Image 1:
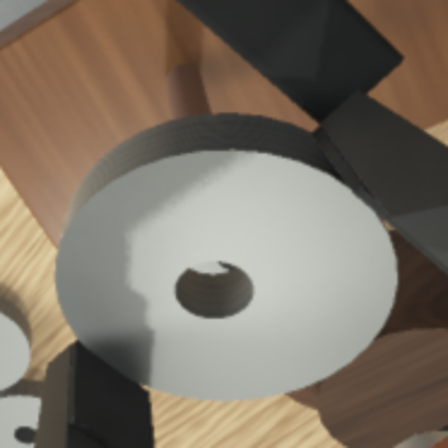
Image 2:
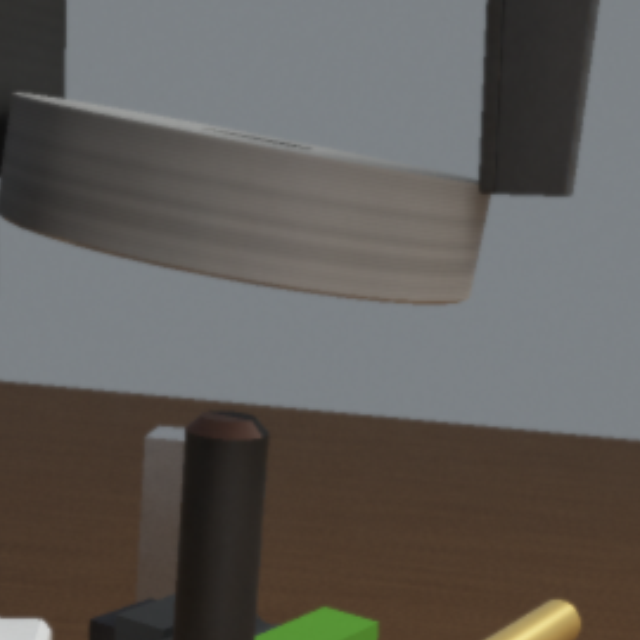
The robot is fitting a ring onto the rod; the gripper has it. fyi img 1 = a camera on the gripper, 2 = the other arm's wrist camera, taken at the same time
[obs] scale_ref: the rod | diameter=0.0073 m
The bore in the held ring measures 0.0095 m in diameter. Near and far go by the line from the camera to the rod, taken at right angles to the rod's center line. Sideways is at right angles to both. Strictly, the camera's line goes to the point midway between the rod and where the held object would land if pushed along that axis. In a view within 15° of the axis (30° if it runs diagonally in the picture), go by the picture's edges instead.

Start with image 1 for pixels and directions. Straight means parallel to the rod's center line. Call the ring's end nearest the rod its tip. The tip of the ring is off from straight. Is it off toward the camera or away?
toward

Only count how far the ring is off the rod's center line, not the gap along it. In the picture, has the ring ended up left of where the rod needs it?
Yes

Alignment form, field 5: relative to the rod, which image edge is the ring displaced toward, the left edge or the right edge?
Left edge

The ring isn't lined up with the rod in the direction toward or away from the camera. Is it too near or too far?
Too near

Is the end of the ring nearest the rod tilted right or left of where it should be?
right

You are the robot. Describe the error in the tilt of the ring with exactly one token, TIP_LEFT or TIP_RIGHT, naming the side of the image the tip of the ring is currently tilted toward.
TIP_RIGHT

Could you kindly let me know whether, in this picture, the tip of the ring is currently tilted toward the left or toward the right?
The tip is tilted toward the right.
